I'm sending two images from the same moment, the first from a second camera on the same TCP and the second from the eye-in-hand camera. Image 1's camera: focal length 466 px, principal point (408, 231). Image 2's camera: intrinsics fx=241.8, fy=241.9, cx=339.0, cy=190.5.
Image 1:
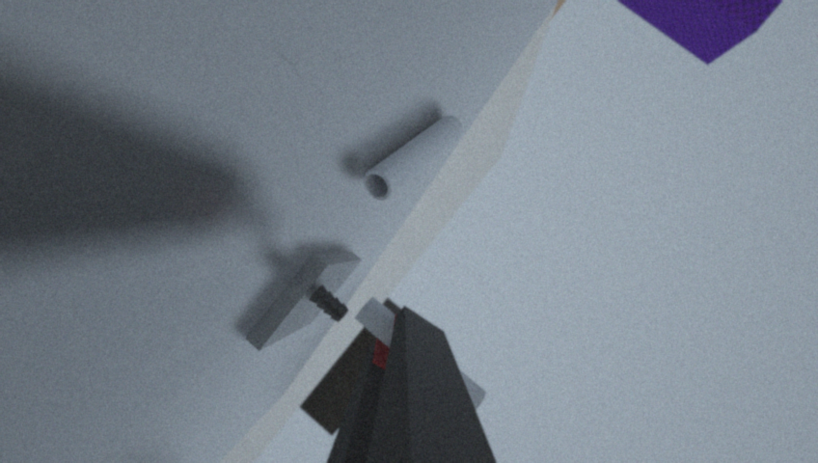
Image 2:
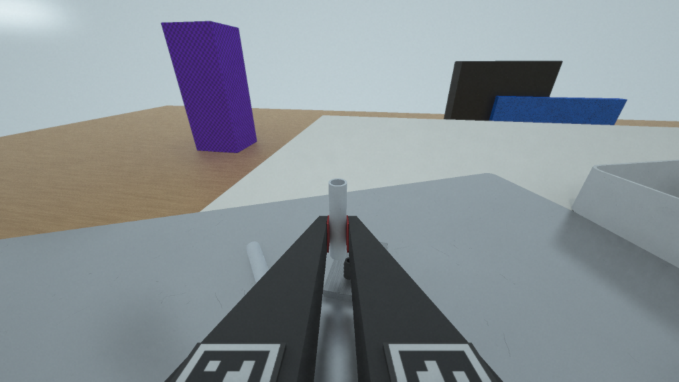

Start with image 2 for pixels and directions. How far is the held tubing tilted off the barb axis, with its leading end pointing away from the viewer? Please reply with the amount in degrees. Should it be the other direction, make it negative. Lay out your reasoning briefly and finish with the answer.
If it were straight, the held tubing would be seen about 47° from end-on
It's seen about 47° from end-on
Its rear end leans 47 - 47 = 0°
Answer: 0
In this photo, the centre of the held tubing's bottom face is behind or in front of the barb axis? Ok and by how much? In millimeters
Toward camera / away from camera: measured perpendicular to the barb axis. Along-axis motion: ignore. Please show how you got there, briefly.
Image 2: leading end at (337, 254), barb at (349, 260)
Image 1: leading end at (363, 307), barb at (343, 316)
Let g be the gap along the axis, d the offset away from image 2's camera, and s the offset to the right in image 2
s ≈ -7.3 mm
In image 2 it looks 3.1 mm out along the axis: 0.72 g + 0.69 d + 0.02 s = 3.1
In image 1 it looks 3.4 mm out along the axis: 1.0 g + 0.08 d + 0.04 s = 3.4
Solving: g = 3.6 mm, d = 0.9 mm
Answer: 0.9 mm behind
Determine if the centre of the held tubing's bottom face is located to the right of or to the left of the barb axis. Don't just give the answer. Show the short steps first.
Leading end at (337, 254), barb at (349, 260)
Gap along the axis ≈ 3.7 mm
Pushed straight on, it lands at (338, 259)
Its miss has a component of 11.4 px to the left
Scale that way ≈ 1.57 px/mm
Offset = 11.4 / 1.57 = 7.3 mm
Answer: left
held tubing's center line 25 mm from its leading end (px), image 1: (418, 353)
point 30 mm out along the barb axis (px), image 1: (408, 371)
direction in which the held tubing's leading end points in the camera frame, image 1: [-0.77, -0.63, 0.10]
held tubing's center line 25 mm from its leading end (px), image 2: (337, 222)
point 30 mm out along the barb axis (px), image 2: (350, 221)
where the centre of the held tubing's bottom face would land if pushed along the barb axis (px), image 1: (355, 300)
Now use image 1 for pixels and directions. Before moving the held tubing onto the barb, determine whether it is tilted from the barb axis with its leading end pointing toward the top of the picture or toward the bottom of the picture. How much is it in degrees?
0 degrees
